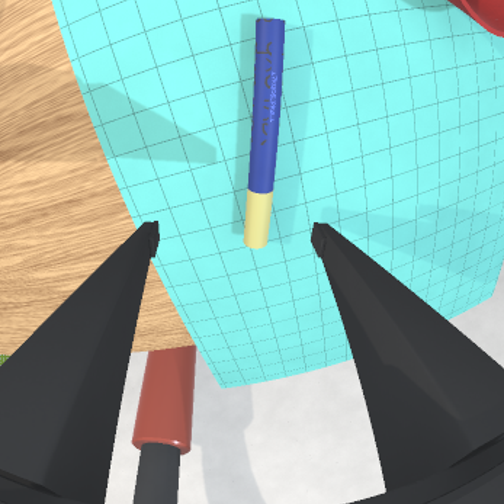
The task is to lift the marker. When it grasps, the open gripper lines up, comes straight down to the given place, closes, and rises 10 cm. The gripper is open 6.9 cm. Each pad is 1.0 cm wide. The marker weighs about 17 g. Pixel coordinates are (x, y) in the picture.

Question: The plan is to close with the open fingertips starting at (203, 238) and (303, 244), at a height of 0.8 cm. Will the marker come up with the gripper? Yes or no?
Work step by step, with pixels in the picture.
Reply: Way in: clear.
The fingers overlap it by 0.8 cm from their tips.
Width at the pads: 1.5 cm
Once gripped, the pads press on it about 5° from head-on.
Weight: about 17 g
Center of mass: (264, 142), 6.8 cm horizontally from the middle of where it's gripped
The pads can hold that.
Answer: Yes
